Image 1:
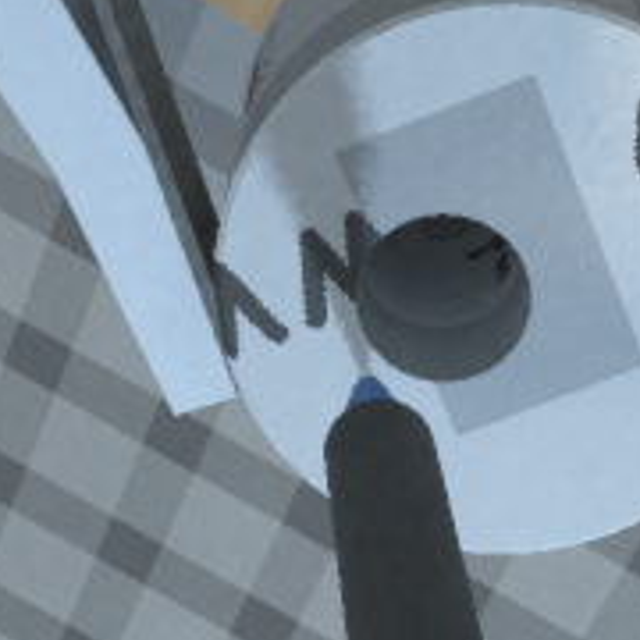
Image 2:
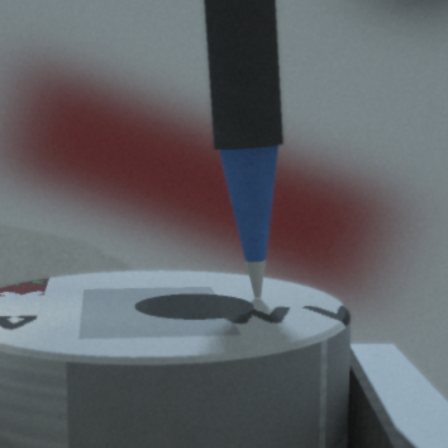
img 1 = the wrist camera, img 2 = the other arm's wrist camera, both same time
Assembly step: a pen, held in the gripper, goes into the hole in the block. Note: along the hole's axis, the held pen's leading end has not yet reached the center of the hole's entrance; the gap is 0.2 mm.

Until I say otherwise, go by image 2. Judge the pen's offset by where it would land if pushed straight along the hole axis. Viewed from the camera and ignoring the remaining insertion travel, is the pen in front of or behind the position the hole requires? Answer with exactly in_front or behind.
behind

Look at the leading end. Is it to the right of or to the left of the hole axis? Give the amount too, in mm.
7.2 mm right

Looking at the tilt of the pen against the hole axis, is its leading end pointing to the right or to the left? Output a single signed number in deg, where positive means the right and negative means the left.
4

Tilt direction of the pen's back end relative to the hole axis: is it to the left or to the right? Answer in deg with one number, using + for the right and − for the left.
-4

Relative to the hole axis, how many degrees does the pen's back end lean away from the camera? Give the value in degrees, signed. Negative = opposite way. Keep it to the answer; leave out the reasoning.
-1
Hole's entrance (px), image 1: (443, 299)
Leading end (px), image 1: (365, 372)
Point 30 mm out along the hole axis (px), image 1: (455, 451)
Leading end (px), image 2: (257, 297)
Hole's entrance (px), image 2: (194, 305)
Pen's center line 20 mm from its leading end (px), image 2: (247, 122)
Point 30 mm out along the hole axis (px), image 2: (193, 29)
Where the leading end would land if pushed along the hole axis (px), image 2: (257, 298)
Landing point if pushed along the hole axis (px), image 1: (365, 371)
